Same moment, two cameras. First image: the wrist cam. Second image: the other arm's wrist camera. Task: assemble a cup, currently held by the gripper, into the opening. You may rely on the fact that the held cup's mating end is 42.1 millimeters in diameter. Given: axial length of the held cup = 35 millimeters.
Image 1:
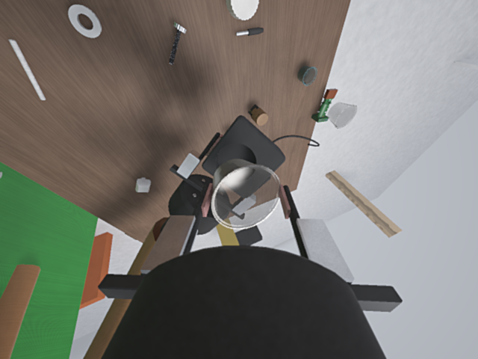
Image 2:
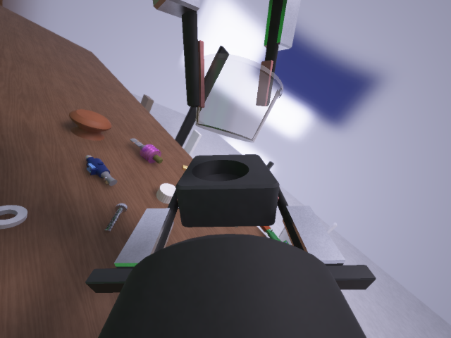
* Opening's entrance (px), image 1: (236,163)
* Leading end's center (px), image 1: (234,179)
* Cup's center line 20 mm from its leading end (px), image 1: (241,190)
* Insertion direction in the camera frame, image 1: [0.05, -0.44, 0.90]
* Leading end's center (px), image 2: (225,134)
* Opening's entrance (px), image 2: (220,168)
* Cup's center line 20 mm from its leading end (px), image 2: (233,105)
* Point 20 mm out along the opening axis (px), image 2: (219,143)
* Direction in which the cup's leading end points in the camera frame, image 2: [-0.28, 0.95, 0.15]
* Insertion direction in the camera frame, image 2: [0.02, 0.93, 0.37]
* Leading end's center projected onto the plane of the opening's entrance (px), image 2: (225,170)
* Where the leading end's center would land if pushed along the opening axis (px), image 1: (236,168)
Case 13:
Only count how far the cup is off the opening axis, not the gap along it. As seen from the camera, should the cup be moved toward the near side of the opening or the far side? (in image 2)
far
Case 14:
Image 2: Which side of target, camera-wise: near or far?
Near.
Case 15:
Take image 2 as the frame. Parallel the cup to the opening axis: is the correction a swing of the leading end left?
No
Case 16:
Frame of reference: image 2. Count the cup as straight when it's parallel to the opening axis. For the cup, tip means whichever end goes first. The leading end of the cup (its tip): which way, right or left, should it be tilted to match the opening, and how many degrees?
Right, 18°
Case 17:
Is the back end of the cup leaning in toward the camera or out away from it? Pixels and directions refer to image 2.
away
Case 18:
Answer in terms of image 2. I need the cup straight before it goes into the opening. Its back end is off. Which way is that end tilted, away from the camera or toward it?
Away from the camera.
